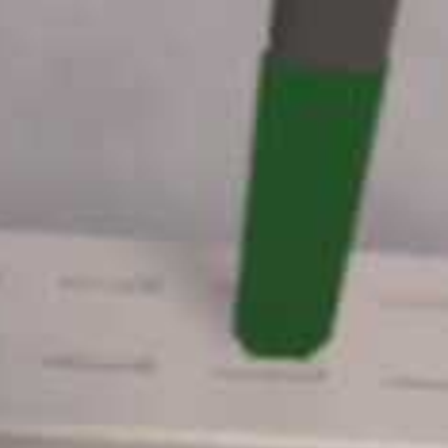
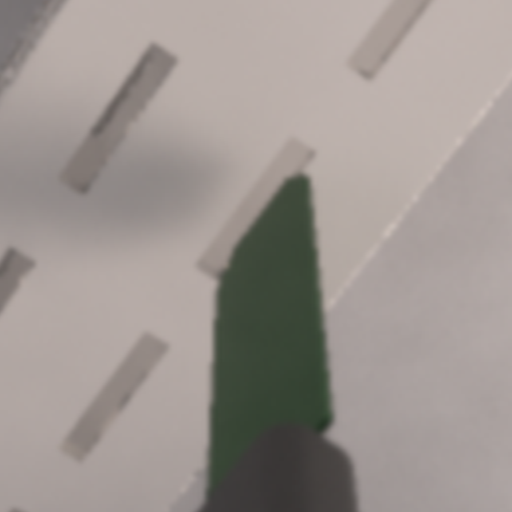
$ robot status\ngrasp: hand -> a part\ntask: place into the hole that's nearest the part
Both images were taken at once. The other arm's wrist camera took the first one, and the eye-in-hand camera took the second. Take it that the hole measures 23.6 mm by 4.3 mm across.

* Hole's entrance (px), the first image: (268, 370)
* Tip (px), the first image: (278, 359)
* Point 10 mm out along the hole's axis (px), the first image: (273, 339)
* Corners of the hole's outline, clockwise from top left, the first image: (213, 359), (324, 365), (325, 381), (212, 375)
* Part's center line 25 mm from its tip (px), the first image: (291, 275)
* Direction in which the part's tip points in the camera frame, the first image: [-0.05, 0.60, 0.80]
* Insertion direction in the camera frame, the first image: [-0.05, 0.60, 0.80]
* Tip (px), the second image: (261, 213)
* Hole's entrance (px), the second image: (254, 210)
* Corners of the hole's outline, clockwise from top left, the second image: (291, 135), (317, 152), (218, 282), (193, 266)
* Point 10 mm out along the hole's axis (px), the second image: (254, 237)
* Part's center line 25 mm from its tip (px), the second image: (263, 288)
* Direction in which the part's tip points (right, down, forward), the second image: [-0.01, -0.42, 0.91]
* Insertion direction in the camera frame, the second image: [-0.01, -0.42, 0.91]
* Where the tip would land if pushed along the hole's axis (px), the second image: (261, 202)
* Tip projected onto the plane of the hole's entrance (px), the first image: (276, 371)

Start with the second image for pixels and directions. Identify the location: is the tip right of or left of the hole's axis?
Right
